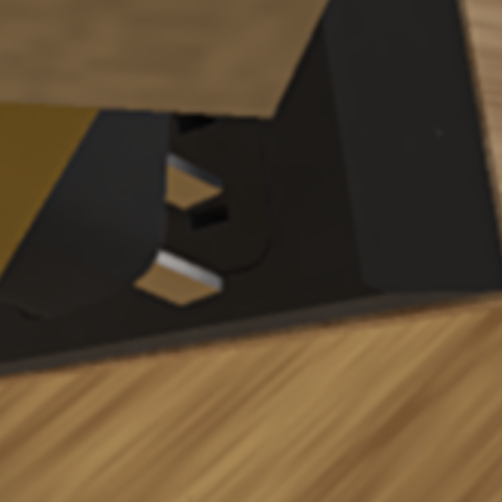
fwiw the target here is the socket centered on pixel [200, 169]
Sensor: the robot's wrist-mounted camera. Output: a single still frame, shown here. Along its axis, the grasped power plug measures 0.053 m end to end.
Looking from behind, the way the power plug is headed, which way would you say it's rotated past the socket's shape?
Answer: Counterclockwise.

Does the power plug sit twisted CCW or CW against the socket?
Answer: It sits twisted 8° CCW.

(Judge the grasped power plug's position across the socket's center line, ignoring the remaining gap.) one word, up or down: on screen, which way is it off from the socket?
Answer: down

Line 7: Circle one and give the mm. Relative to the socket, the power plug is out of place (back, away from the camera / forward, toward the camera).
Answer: Forward, toward the camera, 12.2 mm

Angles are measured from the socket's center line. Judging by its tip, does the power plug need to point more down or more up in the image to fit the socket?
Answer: up

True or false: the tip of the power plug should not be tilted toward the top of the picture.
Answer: False
